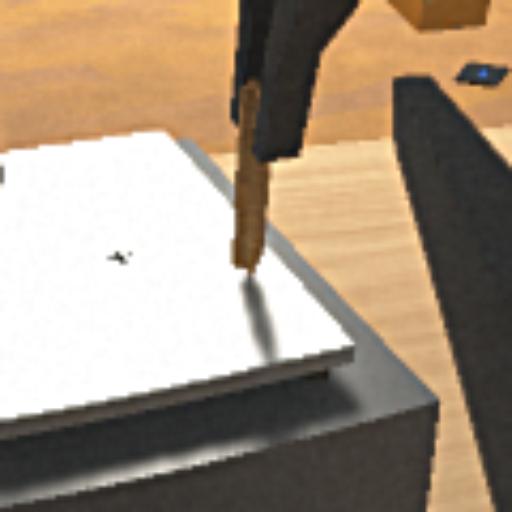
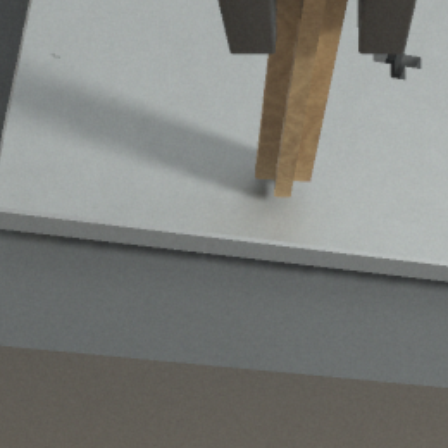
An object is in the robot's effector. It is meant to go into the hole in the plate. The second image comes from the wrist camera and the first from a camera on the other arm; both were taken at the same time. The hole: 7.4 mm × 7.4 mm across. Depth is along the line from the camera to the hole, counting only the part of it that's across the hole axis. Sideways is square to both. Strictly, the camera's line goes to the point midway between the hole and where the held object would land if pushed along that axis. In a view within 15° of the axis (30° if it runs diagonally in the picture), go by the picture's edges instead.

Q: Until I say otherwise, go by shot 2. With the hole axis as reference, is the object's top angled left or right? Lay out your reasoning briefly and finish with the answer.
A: Tip at (282, 175)
30 mm back along its center line: (308, 15)
If it were straight, that would be at (345, 18)
The difference has a component of 34.8 px left
At about 9.76 px/mm, that's 34.8 / 9.76 = 3.6 mm
Its top leans asin(3.6 / 30) = 7° that way, so its tip points right
=> Left
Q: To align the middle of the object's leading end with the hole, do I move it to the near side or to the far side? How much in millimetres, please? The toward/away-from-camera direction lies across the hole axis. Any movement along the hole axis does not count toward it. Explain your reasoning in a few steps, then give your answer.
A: Shot 2: tip at (282, 175), hole at (397, 59)
Shot 1: tip at (246, 266), hole at (119, 256)
Let g be the gap along the axis, d the offset away from shot 2's camera, and s the offset to the right in shot 2
s ≈ -7.7 mm
In shot 2 it looks -19.5 mm out along the axis: 0.69 g + 0.72 d + 0.03 s = -19.5
In shot 1 it looks 27.7 mm across the axis (right is positive): -1.0 d + 0.09 s = 27.7
Solving: g = 1.7 mm, d = -28.4 mm
=> Far side, 28.4 mm
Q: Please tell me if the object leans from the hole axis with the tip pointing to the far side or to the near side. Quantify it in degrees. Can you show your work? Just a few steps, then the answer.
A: If it were straight, the object would be seen about 35° from end-on
It's seen about 33° from end-on
Its top leans 35 - 33 = 2° to the near side, so its tip points to the far side
=> Far side, 2 deg
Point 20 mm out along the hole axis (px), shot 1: (116, 177)
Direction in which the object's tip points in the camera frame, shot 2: [-0.12, 0.52, 0.85]
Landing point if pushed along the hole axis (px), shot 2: (279, 182)
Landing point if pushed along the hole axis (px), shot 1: (246, 272)
